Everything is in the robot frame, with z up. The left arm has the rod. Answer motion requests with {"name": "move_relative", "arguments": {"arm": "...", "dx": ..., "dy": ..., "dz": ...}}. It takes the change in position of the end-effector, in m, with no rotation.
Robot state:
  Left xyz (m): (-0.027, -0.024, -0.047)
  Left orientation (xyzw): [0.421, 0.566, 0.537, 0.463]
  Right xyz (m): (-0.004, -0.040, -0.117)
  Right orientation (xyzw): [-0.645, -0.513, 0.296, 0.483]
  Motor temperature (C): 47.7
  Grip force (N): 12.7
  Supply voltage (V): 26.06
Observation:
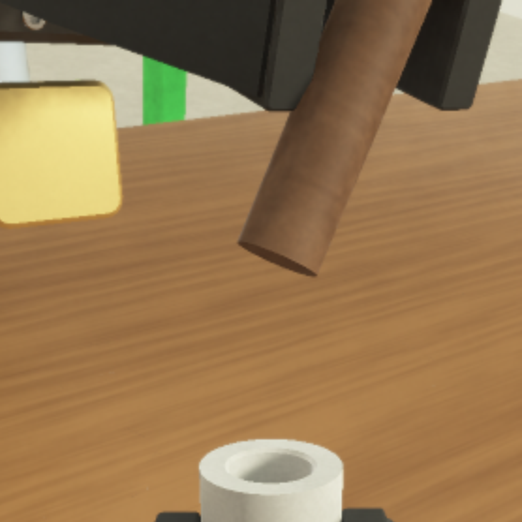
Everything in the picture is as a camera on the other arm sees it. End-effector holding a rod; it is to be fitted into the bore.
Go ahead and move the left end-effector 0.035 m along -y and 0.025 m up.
{"name": "move_relative", "arguments": {"arm": "left", "dx": 0.000, "dy": -0.035, "dz": 0.025}}
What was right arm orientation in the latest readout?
[-0.645, -0.513, 0.296, 0.483]
